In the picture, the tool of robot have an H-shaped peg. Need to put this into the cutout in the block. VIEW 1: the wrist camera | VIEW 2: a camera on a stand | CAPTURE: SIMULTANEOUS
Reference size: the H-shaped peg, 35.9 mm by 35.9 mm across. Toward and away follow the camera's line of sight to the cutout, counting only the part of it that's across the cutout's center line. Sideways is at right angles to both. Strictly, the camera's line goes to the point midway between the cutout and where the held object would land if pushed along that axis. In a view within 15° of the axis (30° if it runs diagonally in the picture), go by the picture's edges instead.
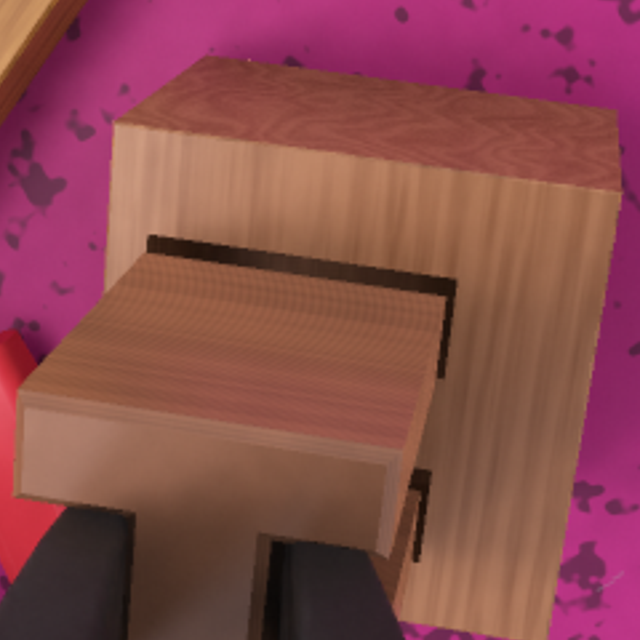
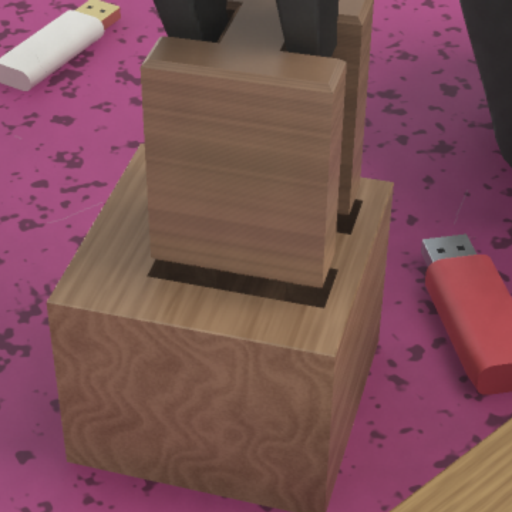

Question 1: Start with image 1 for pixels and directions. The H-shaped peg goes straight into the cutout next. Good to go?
Yes. It's lined up and straight, so slide it straight in.
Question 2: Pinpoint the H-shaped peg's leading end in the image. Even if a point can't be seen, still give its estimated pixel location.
[281, 411]
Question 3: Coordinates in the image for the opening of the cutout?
[286, 401]
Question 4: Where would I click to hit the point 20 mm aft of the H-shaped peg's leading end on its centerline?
[248, 480]
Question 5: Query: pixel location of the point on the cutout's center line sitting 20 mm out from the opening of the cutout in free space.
[253, 467]
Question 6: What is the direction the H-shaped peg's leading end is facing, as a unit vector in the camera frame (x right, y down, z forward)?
[0.14, -0.31, 0.94]
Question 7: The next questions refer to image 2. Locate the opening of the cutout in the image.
[258, 237]
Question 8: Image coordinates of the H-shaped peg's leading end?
[258, 225]
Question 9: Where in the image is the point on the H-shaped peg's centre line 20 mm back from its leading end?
[259, 145]
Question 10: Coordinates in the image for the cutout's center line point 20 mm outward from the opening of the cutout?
[259, 159]
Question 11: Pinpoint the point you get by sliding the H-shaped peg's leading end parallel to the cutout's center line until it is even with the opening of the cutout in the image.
[258, 237]
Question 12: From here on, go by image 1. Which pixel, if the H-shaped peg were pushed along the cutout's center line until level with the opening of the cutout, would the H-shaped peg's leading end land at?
[286, 401]
